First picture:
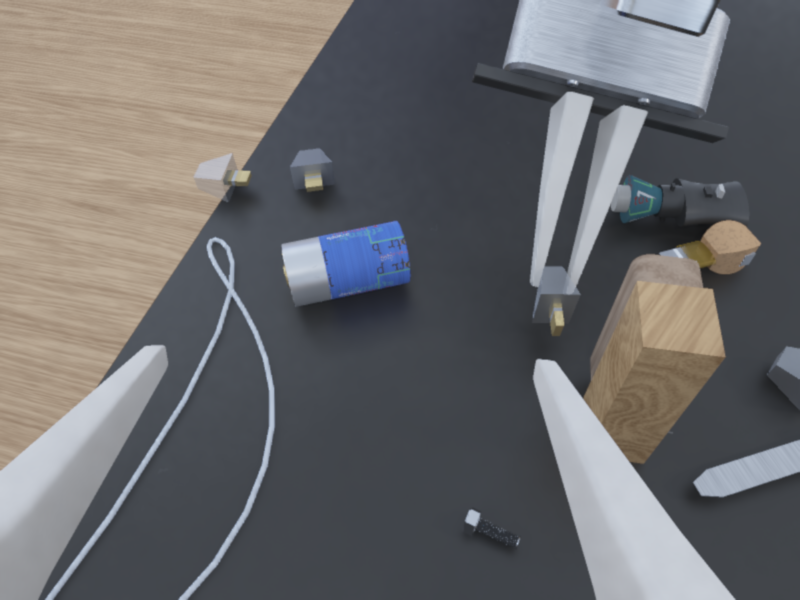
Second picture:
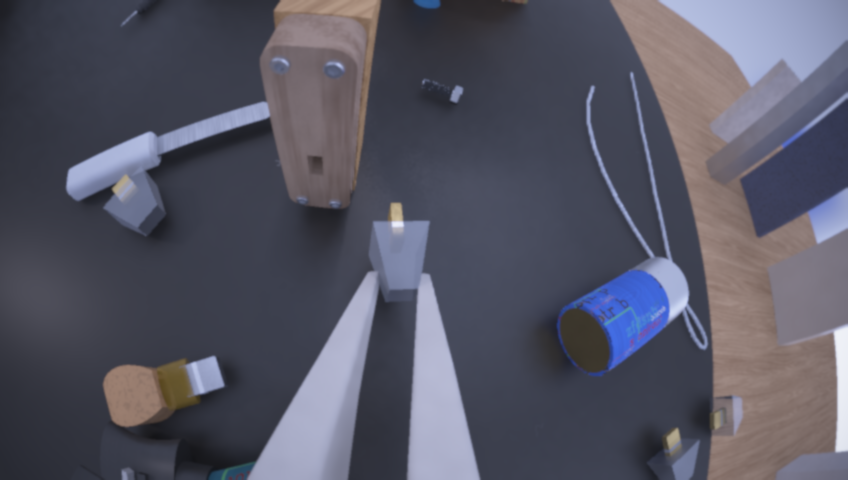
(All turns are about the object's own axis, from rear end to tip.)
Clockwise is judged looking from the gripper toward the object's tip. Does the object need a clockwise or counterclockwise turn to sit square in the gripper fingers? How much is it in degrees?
10° counterclockwise

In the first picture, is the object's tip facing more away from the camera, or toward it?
Toward
